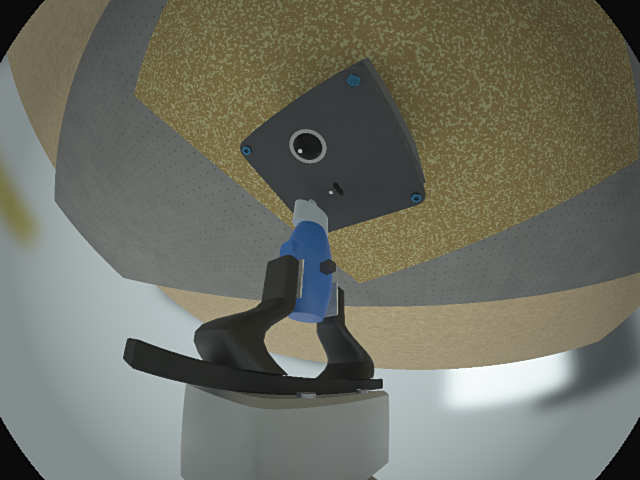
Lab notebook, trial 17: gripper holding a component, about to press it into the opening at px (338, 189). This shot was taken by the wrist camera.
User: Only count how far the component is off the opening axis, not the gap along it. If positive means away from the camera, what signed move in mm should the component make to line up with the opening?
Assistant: -12.0 mm
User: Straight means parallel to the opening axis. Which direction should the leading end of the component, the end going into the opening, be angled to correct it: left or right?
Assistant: right
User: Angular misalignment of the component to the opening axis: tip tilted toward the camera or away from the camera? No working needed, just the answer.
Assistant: Toward
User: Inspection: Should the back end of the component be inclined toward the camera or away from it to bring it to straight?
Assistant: The back end should be inclined 2° toward the camera.
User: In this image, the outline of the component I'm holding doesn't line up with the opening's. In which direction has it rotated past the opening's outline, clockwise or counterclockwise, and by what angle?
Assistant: Counterclockwise, 8°.
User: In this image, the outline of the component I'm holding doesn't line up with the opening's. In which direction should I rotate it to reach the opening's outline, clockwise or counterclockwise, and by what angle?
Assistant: Clockwise, 8°.
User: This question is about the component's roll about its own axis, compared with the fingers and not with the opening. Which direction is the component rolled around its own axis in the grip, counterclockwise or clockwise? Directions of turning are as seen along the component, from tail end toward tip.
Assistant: Counterclockwise
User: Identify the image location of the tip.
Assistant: (312, 201)
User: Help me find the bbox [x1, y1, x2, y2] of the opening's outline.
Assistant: [332, 182, 343, 195]
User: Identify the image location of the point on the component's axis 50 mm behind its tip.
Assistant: (307, 285)
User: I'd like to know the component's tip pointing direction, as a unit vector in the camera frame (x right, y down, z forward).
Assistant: [0.03, -0.81, 0.59]
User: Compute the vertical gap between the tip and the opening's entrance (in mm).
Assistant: 2.4 mm
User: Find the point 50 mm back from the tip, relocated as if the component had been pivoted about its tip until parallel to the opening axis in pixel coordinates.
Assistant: (281, 276)
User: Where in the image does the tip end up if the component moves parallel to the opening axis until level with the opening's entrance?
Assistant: (313, 198)
